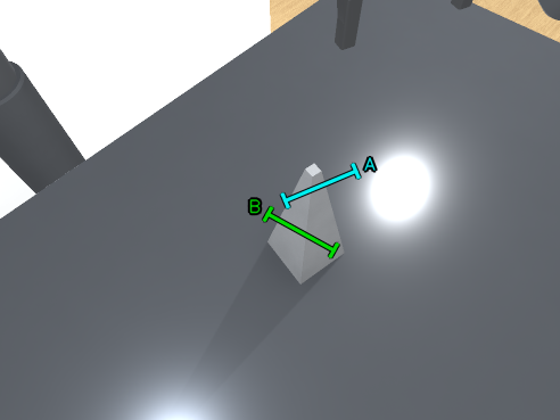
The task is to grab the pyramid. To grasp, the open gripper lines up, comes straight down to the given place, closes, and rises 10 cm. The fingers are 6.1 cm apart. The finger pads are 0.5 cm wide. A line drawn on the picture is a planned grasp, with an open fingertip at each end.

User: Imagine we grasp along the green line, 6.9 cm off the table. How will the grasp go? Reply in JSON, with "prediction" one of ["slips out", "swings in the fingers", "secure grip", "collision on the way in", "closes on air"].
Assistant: {"prediction": "slips out"}
